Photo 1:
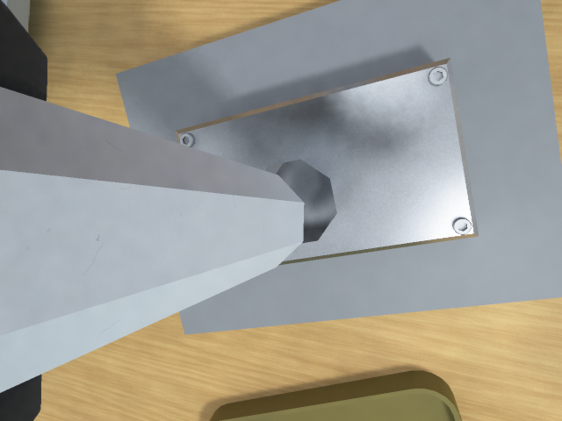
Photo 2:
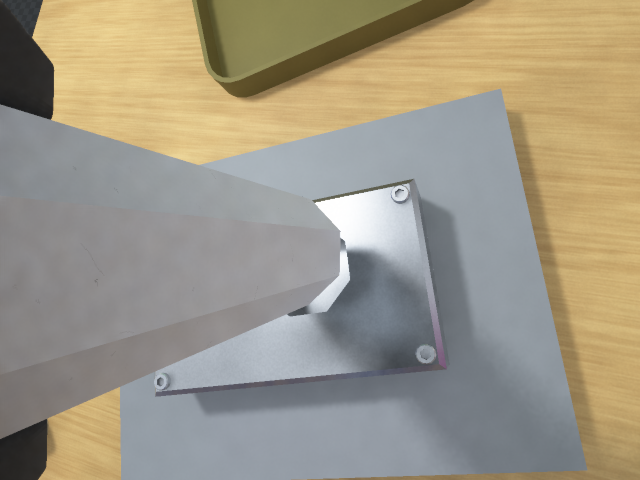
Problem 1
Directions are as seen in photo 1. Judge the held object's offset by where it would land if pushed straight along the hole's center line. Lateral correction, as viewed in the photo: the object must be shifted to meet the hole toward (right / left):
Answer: Right

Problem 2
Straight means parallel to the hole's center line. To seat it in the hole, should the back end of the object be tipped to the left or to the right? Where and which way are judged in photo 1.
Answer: right

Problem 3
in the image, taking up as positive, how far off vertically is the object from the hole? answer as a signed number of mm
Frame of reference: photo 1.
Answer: -2.0 mm

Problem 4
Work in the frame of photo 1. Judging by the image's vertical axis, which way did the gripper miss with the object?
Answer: Down

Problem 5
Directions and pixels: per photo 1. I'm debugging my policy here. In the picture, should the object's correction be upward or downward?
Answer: Upward

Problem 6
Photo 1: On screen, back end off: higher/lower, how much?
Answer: Higher, 10°

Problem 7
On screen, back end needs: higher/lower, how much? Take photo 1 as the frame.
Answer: Lower, 10°

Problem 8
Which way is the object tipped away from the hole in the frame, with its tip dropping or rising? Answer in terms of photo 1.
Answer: dropping
